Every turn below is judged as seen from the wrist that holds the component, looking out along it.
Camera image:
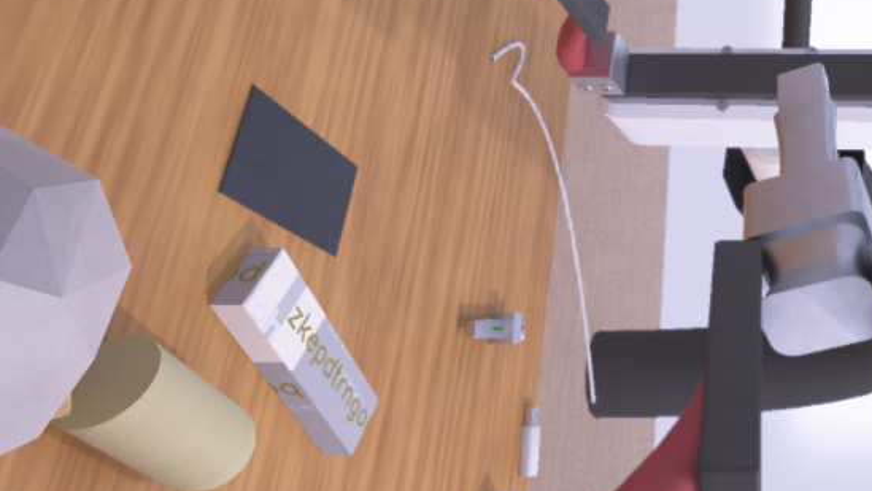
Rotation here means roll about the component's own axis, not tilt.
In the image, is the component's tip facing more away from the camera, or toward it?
Away
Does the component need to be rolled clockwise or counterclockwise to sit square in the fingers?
Clockwise
